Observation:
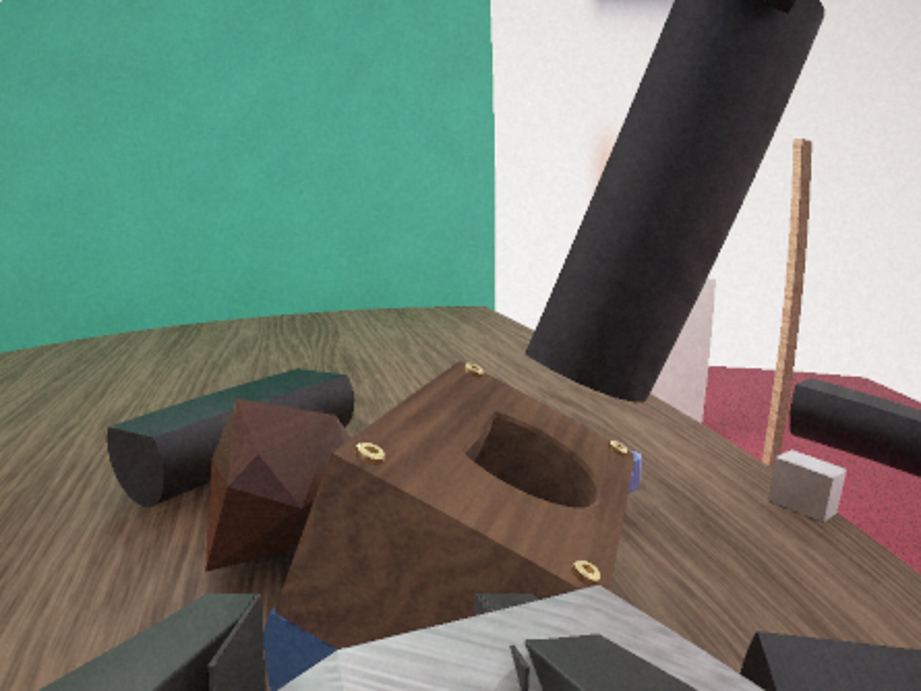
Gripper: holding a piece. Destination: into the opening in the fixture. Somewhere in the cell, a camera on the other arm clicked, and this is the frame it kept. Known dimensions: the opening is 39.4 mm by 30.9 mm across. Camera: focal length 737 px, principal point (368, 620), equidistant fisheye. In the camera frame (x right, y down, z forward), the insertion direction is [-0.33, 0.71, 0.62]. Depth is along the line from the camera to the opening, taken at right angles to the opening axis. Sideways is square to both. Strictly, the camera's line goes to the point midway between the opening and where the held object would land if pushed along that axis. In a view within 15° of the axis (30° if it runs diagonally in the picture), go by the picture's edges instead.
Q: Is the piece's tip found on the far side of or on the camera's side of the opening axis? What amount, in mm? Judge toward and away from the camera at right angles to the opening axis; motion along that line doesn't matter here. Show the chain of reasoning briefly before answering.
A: Leading end at (576, 361), opening at (525, 453)
Gap along the axis ≈ 21.2 mm
Pushed straight in, it lands at (539, 432)
Its miss has a component of 25.3 px away from the camera
Scale that way ≈ 1.37 px/mm
Offset = 25.3 / 1.37 = 18.5 mm
Answer: Far side, 18.5 mm

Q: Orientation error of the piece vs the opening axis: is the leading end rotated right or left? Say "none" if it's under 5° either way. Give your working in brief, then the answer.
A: Leading end at (576, 361)
50 mm back along its center line: (659, 178)
If it were straight, that would be at (666, 182)
The difference has a component of 8.7 px left
At about 4.43 px/mm, that's 8.7 / 4.43 = 2.0 mm
Its rear end leans asin(2.0 / 50) = 2° that way, so its leading end points right
Answer: none

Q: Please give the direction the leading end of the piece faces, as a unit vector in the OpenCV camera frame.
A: [-0.30, 0.73, 0.61]

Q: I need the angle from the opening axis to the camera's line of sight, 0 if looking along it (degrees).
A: 69°

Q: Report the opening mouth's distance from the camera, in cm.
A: 17.4 cm

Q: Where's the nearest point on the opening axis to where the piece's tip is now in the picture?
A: (566, 376)

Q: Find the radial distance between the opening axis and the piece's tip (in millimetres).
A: 18.5 mm
